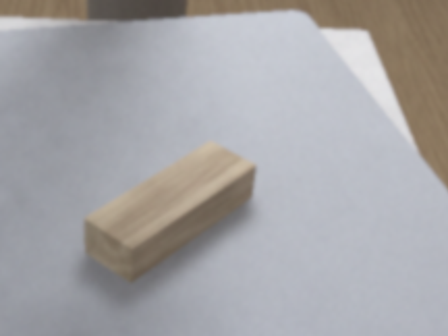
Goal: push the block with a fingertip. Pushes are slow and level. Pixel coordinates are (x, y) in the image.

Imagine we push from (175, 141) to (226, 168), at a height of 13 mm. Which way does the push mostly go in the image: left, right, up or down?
right

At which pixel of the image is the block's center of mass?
(173, 207)

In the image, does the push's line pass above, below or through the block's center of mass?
Above it

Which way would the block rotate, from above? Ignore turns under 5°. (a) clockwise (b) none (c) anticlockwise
a
